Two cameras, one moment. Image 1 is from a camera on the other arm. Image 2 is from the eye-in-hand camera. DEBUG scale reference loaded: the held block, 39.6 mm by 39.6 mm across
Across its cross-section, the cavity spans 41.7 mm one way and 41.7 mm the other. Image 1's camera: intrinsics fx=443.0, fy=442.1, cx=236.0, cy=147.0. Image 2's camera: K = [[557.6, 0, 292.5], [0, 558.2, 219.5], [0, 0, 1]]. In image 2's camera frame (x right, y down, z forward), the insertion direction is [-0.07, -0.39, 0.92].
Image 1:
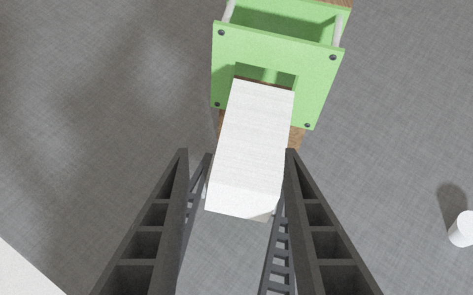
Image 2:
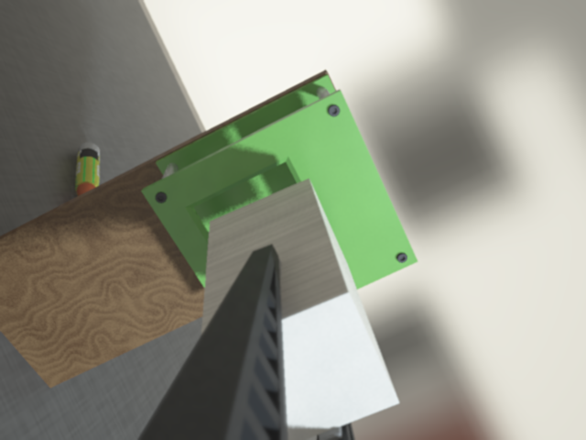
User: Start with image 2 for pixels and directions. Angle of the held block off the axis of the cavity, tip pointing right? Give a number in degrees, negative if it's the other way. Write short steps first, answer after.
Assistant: Tip at (280, 243)
50 mm back along its center line: (294, 322)
If it were straight, that would be at (289, 316)
The difference has a component of 4.0 px right
At about 3.37 px/mm, that's 4.0 / 3.37 = 1.2 mm
Its back end leans asin(1.2 / 50) = 1° that way, so its tip points left
Answer: -1
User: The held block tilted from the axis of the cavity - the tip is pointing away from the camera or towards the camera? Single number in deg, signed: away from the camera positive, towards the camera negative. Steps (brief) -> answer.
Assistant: Tip at (280, 243)
50 mm back along its center line: (294, 322)
If it were straight, that would be at (289, 316)
The difference has a component of 6.4 px away from the camera
At about 2.85 px/mm, that's 6.4 / 2.85 = 2.2 mm
Its back end leans asin(2.2 / 50) = 3° that way, so its tip points towards the camera
Answer: -3
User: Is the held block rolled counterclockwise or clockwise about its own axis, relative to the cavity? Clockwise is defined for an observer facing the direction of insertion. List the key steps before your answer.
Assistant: Across its tip, its midline runs from (233, 263) to (328, 222)
Matched to the cavity, that would run from (234, 265) to (327, 220)
So it's rolled about 3° clockwise
Answer: Clockwise
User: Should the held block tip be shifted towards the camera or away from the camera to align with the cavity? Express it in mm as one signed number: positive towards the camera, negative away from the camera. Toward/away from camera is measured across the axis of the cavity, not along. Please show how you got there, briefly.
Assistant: Image 2: tip at (280, 243), cavity at (262, 229)
Image 1: tip at (259, 103), cavity at (261, 89)
Let g be the gap along the axis, d the offset away from image 2's camera, and s the offset to the right in image 2
s ≈ 6.5 mm
In image 2 it looks 5.7 mm out along the axis: 0.41 g + 0.91 d - 0.03 s = 5.7
In image 1 it looks 9.4 mm out along the axis: 0.78 g + 0.21 d - 0.59 s = 9.4
Solving: g = 17.3 mm, d = -1.3 mm
Answer: -1.3
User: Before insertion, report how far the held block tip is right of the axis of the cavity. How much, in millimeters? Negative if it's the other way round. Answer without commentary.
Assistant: 6.5
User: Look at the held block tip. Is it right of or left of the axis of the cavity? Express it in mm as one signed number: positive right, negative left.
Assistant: 6.5
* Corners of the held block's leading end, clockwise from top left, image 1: (233, 78), (294, 91), (281, 125), (227, 113)
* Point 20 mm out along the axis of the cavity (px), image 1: (255, 111)
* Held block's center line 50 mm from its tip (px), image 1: (246, 167)
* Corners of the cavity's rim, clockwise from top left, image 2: (192, 209), (285, 162), (330, 247), (241, 289)
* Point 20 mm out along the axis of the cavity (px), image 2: (264, 251)
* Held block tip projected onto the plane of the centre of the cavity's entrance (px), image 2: (278, 224)
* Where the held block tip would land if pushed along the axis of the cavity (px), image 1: (264, 83)
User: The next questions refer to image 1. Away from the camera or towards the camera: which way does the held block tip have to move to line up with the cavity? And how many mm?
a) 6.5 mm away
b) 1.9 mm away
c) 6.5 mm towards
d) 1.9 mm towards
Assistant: a
